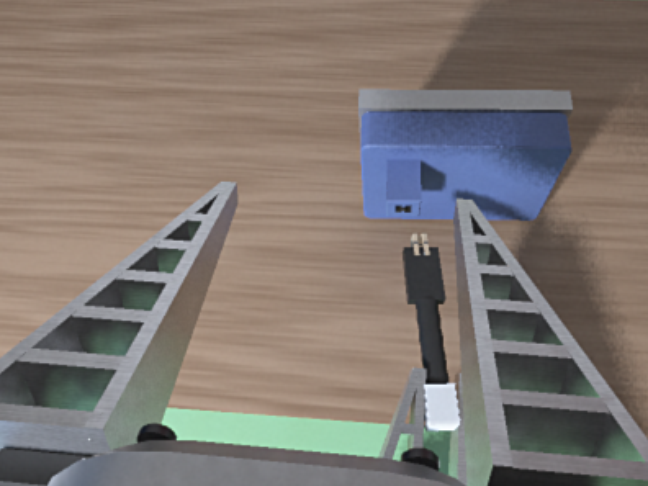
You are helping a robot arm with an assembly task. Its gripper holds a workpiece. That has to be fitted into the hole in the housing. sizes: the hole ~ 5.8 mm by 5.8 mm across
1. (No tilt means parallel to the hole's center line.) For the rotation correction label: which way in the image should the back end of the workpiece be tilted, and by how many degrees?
Left, 5.4°

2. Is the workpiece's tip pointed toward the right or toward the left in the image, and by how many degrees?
Toward the left, 5.4°

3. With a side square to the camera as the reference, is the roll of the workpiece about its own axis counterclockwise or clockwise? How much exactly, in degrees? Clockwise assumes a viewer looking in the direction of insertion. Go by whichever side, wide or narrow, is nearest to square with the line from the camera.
Hard to tell from this view: somewhere between 27.0° clockwise and 27.0° counterclockwise. A closer look or another angle would help.

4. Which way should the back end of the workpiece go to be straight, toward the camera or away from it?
Away from the camera, by 5.4°.

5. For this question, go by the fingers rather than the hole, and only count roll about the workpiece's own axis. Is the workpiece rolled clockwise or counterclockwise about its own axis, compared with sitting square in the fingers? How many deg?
Hard to tell from this view: probably between 47.0° clockwise and 7.0° counterclockwise. A closer look or another angle would help.

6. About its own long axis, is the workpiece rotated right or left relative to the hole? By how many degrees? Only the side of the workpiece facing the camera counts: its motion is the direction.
Unclear from this view: somewhere between 31.0° left and 22.0° right. A closer look or another angle would help.
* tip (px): (418, 236)
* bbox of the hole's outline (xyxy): [395, 205, 411, 212]
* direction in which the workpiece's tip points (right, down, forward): [-0.06, -0.84, 0.54]
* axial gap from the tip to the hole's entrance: 10.9 mm
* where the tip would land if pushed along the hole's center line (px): (417, 209)
